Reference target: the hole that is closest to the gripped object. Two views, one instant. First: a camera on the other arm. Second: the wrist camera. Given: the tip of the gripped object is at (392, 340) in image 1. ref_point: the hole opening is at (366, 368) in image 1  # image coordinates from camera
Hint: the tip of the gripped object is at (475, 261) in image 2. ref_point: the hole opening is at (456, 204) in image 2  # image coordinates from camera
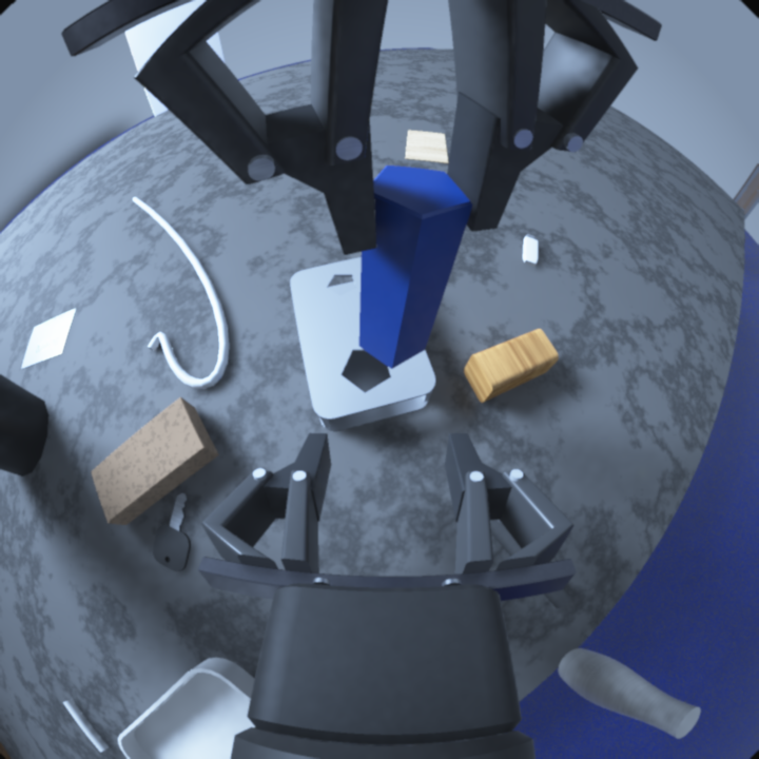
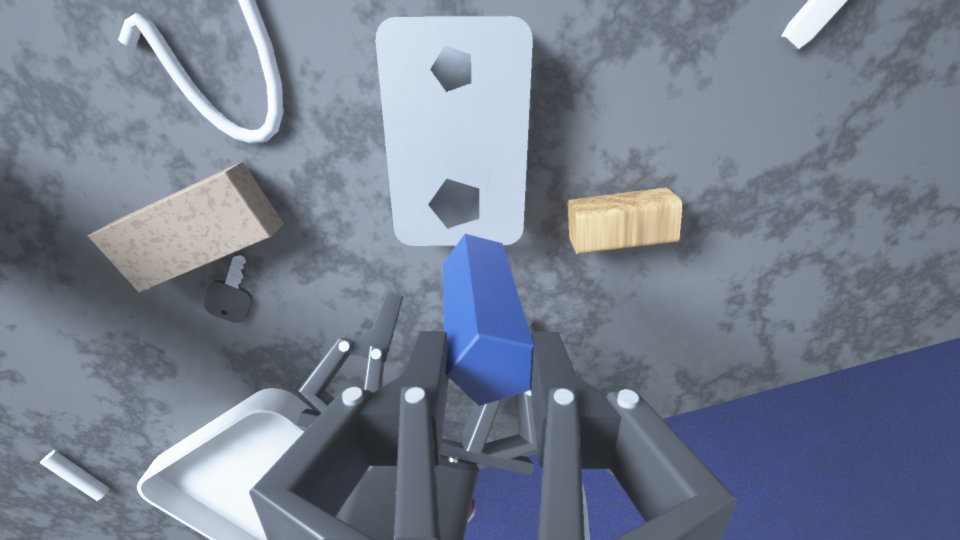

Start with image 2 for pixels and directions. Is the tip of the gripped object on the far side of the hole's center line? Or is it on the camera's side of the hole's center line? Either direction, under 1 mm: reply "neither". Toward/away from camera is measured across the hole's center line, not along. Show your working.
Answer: Image 2: leading end at (475, 261), hole at (456, 204)
Image 1: leading end at (392, 340), hole at (366, 368)
Let g be the gap along the axis, d the offset away from image 2's camera, and s the offset to the right in image 2
s ≈ 9.9 mm
In image 2 it looks 23.1 mm out along the axis: 0.35 g + 0.93 d - 0.06 s = 23.1
In image 1 it looks 11.0 mm out along the axis: 0.45 g - 0.88 d + 0.13 s = 11.0
Solving: g = 41.1 mm, d = 10.0 mm
So: far side
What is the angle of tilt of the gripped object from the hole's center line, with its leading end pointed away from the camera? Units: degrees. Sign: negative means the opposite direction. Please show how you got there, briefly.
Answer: If it were straight, the gripped object would be seen about 28° from end-on
It's seen about 27° from end-on
Its tail end leans 28 - 27 = 1° towards the camera, so its leading end points away from the camera
So: 1
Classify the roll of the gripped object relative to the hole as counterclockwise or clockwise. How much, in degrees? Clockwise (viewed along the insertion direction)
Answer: counterclockwise, 1 degree
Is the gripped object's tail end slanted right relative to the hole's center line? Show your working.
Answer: Leading end at (475, 261)
50 mm back along its center line: (486, 329)
If it were straight, that would be at (476, 331)
The difference has a component of 9.9 px right
At about 3.04 px/mm, that's 9.9 / 3.04 = 3.3 mm
Its tail end leans asin(3.3 / 50) = 4° that way, so its leading end points left
So: yes
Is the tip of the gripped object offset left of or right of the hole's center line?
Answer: right
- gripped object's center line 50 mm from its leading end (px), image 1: (408, 247)
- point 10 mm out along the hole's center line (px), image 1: (366, 359)
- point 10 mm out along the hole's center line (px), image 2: (455, 212)
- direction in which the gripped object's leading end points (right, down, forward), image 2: [-0.07, -0.45, 0.89]
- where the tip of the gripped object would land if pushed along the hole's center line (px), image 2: (475, 223)
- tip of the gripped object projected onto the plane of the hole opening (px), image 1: (388, 381)
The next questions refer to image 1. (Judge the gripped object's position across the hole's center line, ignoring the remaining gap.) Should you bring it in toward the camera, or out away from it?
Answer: Out away from it
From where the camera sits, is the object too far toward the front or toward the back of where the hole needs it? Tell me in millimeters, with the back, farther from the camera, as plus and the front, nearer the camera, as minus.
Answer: -7.4 mm
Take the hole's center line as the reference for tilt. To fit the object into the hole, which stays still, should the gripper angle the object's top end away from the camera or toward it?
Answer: Angle the top end 2 degrees toward the camera.
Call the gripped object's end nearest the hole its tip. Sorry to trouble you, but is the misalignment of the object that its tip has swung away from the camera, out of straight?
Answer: No
